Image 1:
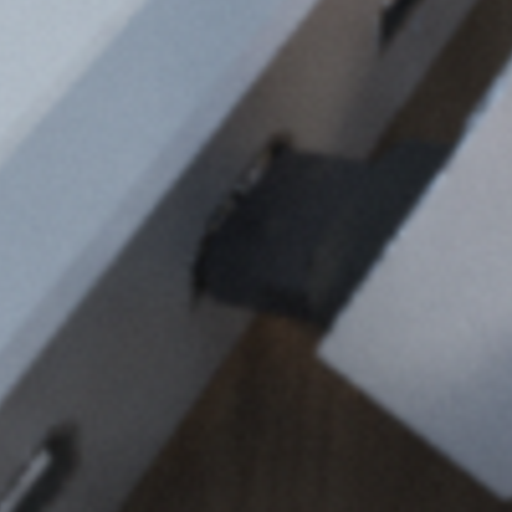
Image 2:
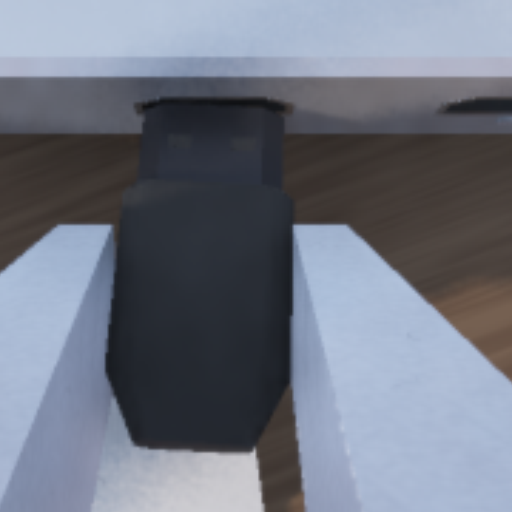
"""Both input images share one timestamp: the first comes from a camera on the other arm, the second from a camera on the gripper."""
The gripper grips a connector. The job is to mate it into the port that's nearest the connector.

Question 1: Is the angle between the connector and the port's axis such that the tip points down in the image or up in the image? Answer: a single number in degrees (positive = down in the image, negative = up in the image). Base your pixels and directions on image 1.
6
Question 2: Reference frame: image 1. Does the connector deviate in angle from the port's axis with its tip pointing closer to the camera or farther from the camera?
Farther
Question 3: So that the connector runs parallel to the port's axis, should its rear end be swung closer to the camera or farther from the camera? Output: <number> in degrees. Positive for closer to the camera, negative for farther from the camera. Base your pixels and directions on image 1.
-11
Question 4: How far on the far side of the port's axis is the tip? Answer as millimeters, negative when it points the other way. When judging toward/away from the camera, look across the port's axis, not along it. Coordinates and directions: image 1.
0
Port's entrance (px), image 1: (242, 210)
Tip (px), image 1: (252, 214)
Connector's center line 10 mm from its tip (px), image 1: (377, 236)
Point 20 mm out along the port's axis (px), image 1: (507, 295)
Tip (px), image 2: (214, 114)
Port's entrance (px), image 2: (214, 105)
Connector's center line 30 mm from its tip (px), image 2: (194, 423)
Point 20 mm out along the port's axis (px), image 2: (213, 308)
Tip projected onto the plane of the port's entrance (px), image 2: (214, 106)
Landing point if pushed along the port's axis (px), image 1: (242, 210)
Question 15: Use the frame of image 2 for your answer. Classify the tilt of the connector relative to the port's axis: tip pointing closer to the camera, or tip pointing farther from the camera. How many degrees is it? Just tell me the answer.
Farther, 12°
